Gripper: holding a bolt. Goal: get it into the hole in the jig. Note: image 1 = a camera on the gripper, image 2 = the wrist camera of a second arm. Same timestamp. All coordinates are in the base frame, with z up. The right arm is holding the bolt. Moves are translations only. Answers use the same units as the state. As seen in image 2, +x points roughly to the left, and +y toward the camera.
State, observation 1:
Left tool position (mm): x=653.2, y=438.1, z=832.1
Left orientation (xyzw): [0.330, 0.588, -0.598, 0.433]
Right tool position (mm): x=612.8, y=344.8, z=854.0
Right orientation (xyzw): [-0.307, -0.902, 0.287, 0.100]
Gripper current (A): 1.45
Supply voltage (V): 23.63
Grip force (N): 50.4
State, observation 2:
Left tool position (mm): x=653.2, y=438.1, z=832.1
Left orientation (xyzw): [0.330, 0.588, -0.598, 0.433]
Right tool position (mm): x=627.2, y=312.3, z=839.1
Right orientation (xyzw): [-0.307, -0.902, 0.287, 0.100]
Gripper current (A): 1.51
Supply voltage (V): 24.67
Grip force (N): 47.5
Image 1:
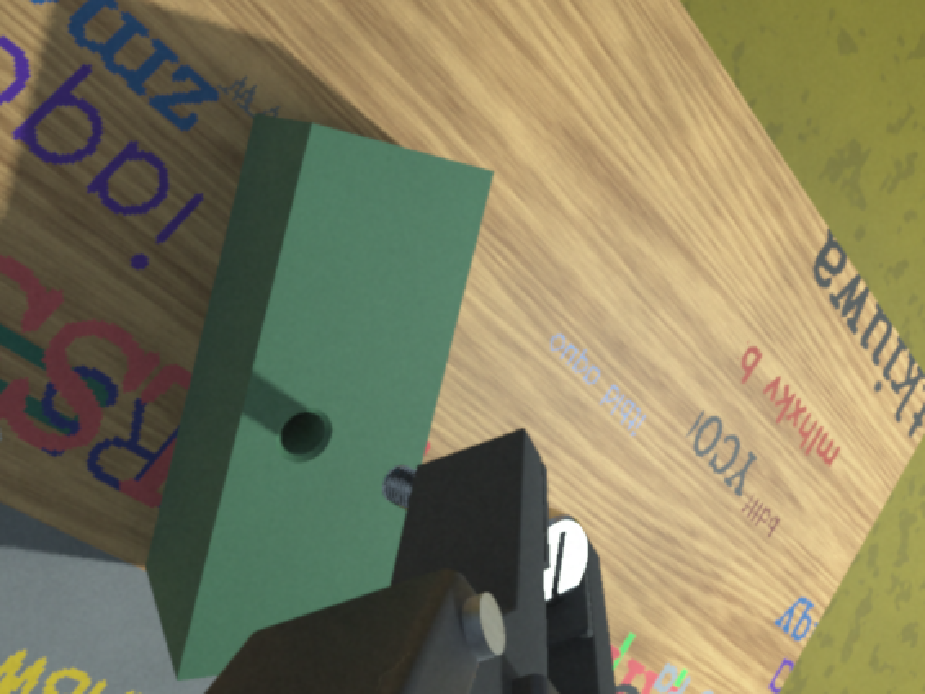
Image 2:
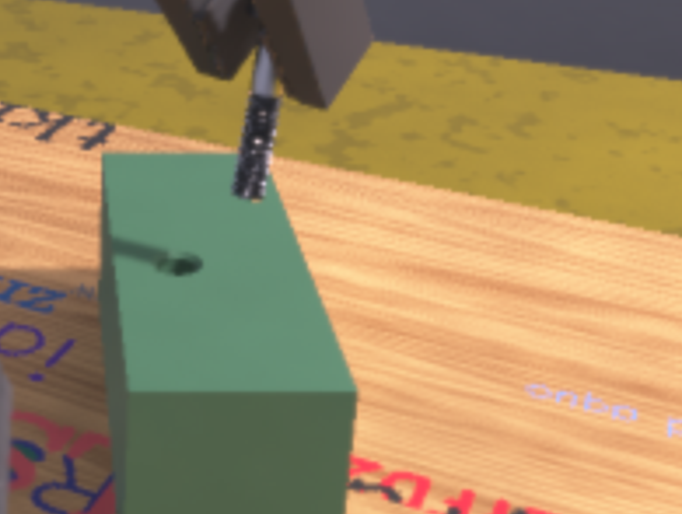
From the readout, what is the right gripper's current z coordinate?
839.1 mm
